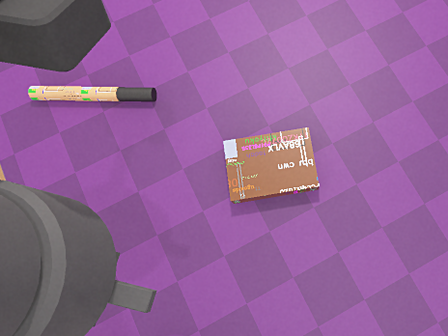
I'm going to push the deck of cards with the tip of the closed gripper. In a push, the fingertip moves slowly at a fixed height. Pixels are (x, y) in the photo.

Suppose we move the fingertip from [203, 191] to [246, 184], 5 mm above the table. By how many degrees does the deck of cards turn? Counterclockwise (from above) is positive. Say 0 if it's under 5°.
8

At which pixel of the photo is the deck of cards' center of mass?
[271, 165]

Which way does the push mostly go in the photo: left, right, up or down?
right
